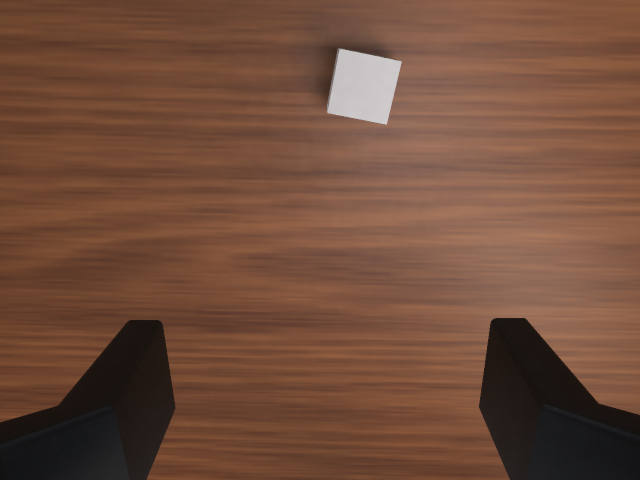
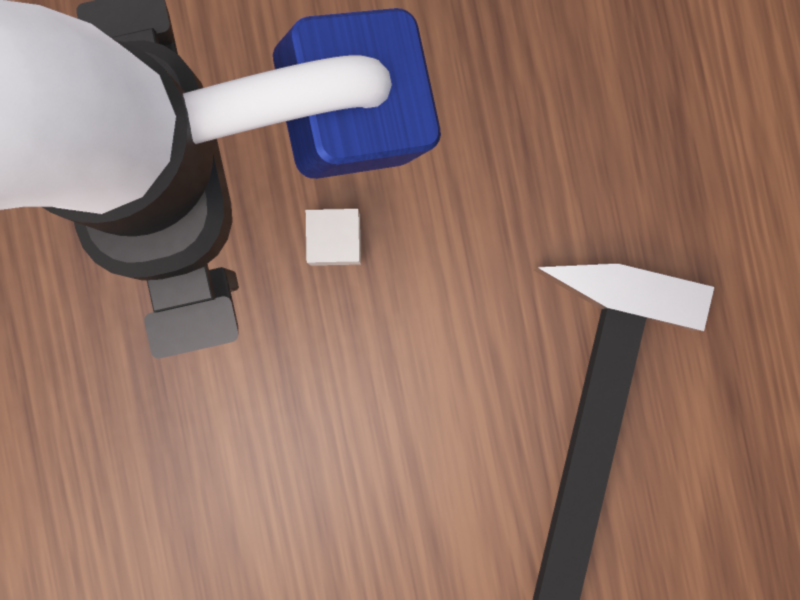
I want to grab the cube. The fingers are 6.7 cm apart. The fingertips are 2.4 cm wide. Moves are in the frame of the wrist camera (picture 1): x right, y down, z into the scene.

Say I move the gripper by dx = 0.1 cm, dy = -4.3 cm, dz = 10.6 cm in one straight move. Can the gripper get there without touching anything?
Yes

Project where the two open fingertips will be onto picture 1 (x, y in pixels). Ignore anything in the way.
(247, 202) and (403, 201)

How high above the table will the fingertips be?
3.7 cm

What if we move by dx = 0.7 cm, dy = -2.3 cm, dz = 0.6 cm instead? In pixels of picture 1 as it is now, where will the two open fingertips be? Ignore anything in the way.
(210, 260) and (508, 258)

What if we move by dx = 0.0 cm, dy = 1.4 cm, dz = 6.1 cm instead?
(224, 363) and (423, 362)
